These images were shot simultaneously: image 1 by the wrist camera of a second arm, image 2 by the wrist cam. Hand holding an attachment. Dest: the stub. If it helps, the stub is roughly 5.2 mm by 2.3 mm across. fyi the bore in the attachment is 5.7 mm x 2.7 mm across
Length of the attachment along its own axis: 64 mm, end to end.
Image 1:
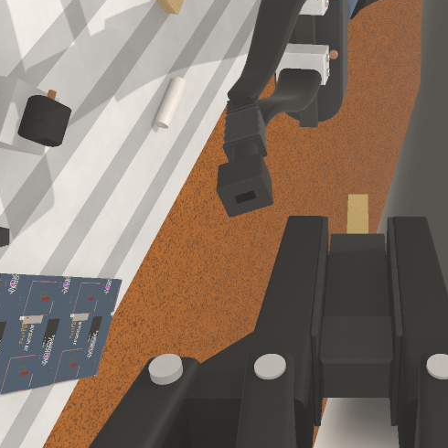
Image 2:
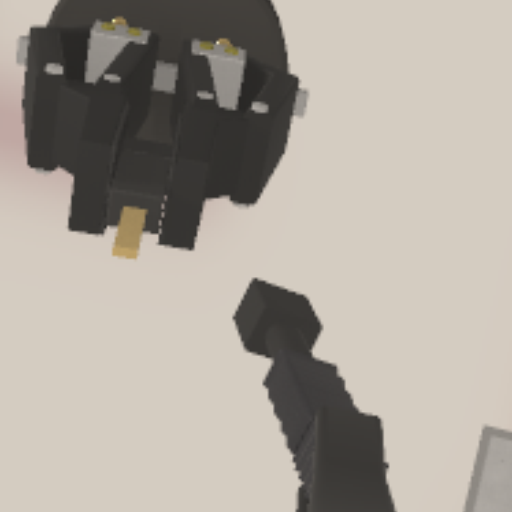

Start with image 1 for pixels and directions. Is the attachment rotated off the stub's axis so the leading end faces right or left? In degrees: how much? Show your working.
Leading end at (245, 197)
50 mm back along its center line: (245, 122)
If it were straight, that would be at (269, 125)
The difference has a component of 24.1 px left
At about 2.89 px/mm, that's 24.1 / 2.89 = 8.3 mm
Its back end leans asin(8.3 / 50) = 10° that way, so its leading end points right
So: right, 10°
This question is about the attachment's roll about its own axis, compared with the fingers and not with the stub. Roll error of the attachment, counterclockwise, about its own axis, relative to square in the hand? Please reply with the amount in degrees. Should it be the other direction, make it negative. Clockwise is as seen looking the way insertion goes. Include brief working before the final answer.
Across its leading end, its midline runs from (222, 204) to (268, 190)
Square in the fingers, that would run from (220, 199) to (269, 195)
So it's rolled about 15° clockwise
So: -15
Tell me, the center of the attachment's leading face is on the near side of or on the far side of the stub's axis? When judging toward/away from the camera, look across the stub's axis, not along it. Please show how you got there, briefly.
Image 1: leading end at (245, 197), stub at (358, 197)
Image 2: leading end at (270, 307), stub at (125, 252)
Let g be the gap along the axis, d the offset away from image 1's camera, and s the offset to the right in image 1
s ≈ -30.3 mm
In image 1 it looks -0.1 mm out along the axis: 0.51 g - 0.84 d - 0.16 s = -0.1
In image 2 it looks 4.4 mm out along the axis: 0.41 g + 0.88 d + 0.23 s = 4.4
Solving: g = 6.6 mm, d = 9.9 mm
So: far side
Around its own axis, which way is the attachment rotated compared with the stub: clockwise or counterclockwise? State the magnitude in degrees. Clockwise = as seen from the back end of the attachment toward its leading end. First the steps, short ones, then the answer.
Across its leading end, its midline runs from (222, 204) to (268, 190)
Matched to the stub, that would run from (220, 199) to (269, 195)
So it's rolled about 15° clockwise
So: clockwise, 15°
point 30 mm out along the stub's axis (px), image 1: (358, 148)
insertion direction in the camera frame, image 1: [0.02, 0.49, -0.87]
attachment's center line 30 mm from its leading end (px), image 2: (302, 379)
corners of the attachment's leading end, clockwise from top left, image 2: (252, 276), (308, 296), (287, 337), (231, 318)
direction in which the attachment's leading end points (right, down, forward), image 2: [-0.25, -0.41, 0.88]
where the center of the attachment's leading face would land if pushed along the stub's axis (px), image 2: (269, 293)
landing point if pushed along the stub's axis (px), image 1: (241, 209)
